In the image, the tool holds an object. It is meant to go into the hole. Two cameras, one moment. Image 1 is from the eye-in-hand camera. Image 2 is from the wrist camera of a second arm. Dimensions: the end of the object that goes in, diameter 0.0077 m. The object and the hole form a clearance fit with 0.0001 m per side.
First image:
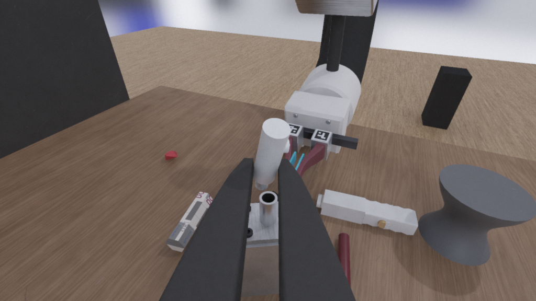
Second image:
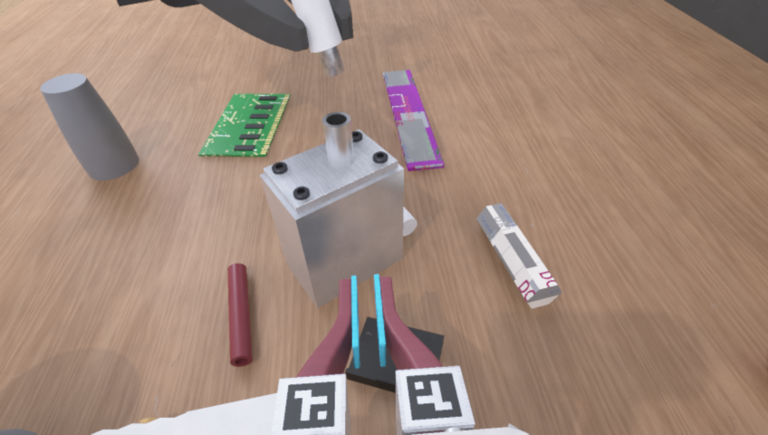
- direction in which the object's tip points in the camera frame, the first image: [-0.16, 0.64, 0.76]
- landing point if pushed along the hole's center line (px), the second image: (340, 110)
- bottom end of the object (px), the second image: (335, 72)
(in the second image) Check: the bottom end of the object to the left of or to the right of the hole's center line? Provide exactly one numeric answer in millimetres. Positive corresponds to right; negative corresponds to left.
1.9
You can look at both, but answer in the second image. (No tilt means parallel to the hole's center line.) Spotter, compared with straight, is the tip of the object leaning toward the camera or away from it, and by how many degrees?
Toward the camera, 11°
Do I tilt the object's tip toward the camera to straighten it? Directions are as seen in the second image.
No.
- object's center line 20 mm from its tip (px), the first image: (266, 164)
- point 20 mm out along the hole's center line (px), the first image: (268, 173)
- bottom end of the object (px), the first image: (261, 184)
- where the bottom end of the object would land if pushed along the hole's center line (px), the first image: (261, 204)
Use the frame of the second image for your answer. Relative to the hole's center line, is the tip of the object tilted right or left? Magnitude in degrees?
right, 14°
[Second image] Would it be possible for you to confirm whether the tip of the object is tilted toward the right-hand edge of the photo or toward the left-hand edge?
It is tilted toward the right-hand edge.
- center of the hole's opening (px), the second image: (336, 119)
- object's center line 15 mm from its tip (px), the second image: (321, 32)
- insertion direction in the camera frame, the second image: [0.03, 0.70, 0.72]
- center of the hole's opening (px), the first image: (268, 197)
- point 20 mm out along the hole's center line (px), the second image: (330, 72)
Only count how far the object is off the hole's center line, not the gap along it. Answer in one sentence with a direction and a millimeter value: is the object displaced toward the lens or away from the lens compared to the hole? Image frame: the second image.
It is displaced 6.8 mm away from the lens.
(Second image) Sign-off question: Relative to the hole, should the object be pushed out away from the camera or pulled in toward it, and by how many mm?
In toward the camera, 6.8 mm
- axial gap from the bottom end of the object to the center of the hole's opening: 16.3 mm
